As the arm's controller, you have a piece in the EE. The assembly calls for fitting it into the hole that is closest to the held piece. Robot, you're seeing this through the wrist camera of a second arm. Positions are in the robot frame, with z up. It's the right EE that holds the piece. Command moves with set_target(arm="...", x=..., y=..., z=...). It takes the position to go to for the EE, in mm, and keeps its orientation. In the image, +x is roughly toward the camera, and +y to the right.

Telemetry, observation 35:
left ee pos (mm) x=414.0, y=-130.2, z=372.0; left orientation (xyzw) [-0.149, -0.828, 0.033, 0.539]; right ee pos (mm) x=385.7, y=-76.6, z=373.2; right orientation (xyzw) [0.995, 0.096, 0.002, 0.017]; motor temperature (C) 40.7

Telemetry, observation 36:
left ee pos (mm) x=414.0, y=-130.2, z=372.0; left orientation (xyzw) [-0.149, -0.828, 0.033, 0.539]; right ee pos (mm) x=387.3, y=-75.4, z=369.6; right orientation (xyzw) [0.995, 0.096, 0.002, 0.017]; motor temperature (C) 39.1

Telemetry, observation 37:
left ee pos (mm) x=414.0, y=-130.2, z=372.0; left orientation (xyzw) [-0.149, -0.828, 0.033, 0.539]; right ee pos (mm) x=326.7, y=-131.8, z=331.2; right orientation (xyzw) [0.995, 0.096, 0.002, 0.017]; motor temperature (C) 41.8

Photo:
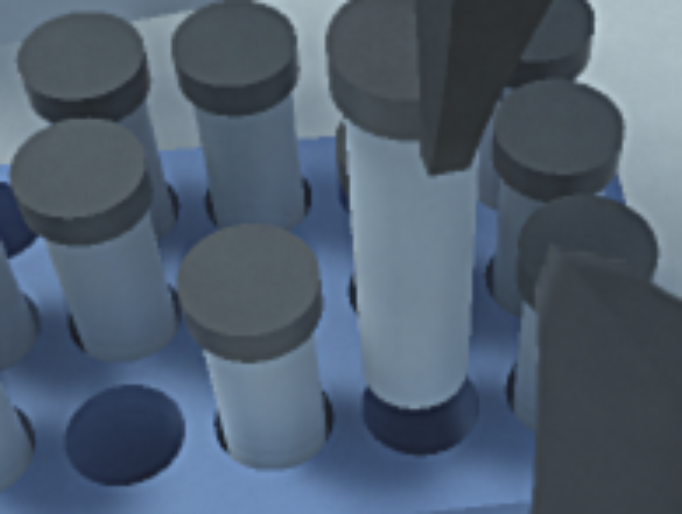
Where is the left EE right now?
x=414.0, y=-130.2, z=372.0
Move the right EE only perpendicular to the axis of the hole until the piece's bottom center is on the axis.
set_target(arm="right", x=326.9, y=-130.7, z=331.2)
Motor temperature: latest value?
41.8 C
